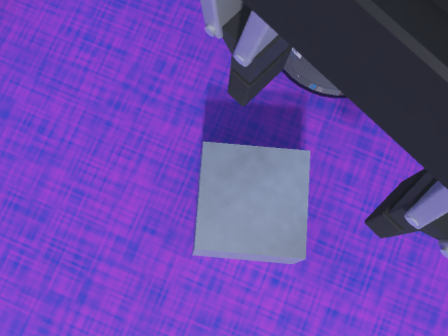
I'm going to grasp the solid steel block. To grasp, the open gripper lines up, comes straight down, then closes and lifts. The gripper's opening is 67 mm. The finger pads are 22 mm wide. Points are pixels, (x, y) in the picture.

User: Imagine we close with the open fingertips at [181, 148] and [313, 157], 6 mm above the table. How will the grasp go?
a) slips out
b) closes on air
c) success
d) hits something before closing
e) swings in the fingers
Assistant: c
